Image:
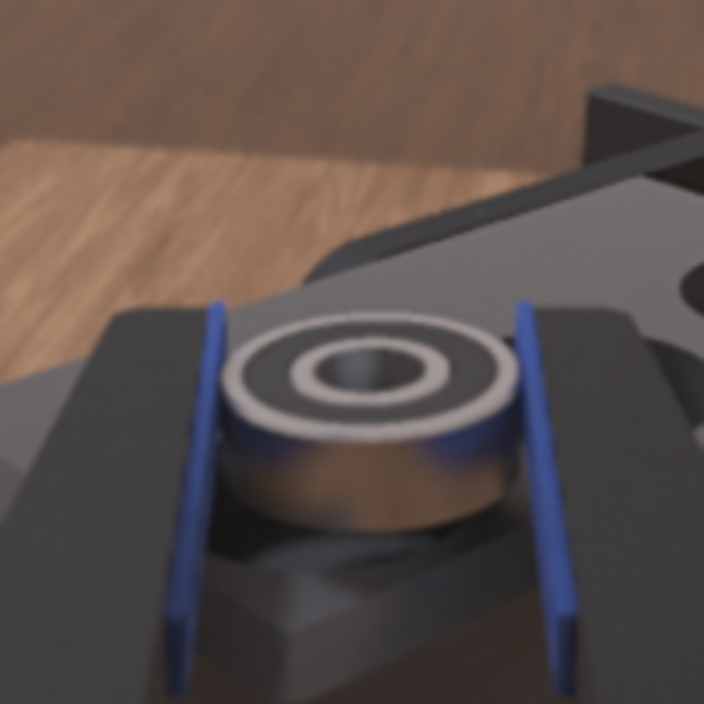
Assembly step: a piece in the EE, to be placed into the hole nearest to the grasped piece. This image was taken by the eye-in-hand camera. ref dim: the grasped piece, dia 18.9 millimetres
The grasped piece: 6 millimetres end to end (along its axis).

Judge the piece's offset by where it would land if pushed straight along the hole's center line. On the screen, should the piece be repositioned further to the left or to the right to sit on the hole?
It should be repositioned further to the left.
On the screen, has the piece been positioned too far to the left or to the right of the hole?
It has been positioned too far to the right.
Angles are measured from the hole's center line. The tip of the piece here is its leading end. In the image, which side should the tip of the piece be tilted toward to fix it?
Left
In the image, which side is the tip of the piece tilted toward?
Right
